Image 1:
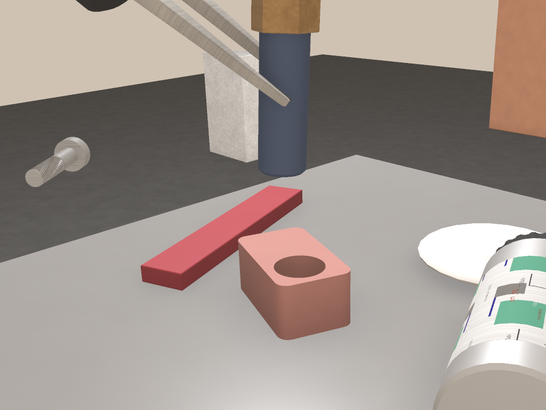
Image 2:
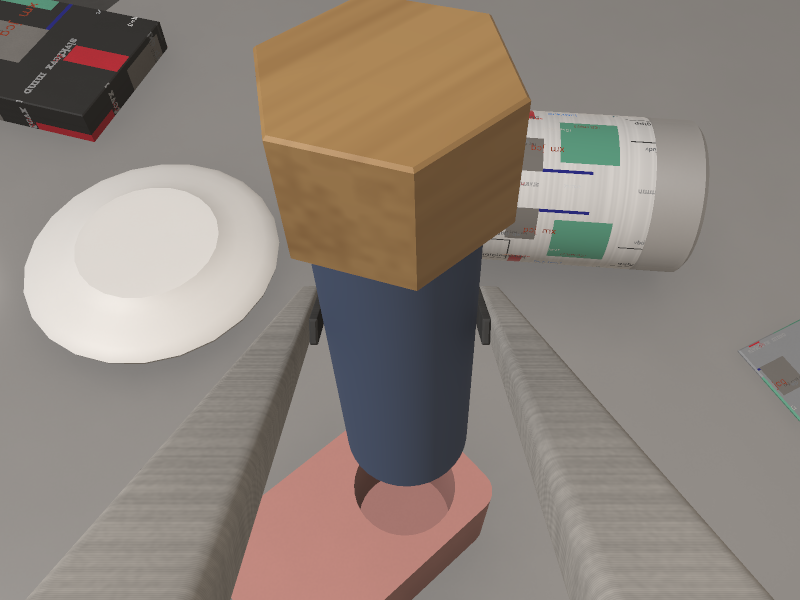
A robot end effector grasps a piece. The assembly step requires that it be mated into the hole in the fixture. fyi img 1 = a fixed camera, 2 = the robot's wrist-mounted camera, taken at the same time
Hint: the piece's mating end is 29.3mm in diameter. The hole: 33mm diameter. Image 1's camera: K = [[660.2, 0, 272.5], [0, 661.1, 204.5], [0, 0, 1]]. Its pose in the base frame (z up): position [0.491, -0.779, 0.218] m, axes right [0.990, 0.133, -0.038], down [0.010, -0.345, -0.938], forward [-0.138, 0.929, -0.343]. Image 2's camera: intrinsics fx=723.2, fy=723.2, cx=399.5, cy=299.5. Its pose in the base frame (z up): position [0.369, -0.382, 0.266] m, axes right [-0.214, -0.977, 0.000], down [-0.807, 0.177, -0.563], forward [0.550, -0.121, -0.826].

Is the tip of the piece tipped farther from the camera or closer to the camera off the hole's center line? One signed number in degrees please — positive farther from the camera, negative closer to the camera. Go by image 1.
-1
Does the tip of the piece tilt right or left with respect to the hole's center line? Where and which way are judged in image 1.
left
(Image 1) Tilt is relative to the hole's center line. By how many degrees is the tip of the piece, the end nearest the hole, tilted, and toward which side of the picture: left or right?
3° to the left
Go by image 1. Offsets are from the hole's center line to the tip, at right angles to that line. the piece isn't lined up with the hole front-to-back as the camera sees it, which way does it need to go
forward, toward the camera
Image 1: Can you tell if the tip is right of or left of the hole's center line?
left
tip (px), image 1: (282, 171)
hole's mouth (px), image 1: (299, 266)
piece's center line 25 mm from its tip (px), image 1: (282, 130)
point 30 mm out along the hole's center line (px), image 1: (298, 222)
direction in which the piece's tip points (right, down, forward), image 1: [-0.02, 0.94, 0.33]
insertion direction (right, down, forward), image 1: [0.04, 0.94, 0.34]
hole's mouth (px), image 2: (404, 484)
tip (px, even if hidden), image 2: (407, 433)
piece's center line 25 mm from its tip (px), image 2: (404, 382)
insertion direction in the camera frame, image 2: [0.00, 0.56, 0.83]
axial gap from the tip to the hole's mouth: 62.4 mm
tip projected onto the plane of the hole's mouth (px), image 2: (405, 513)
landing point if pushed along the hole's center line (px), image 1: (285, 264)
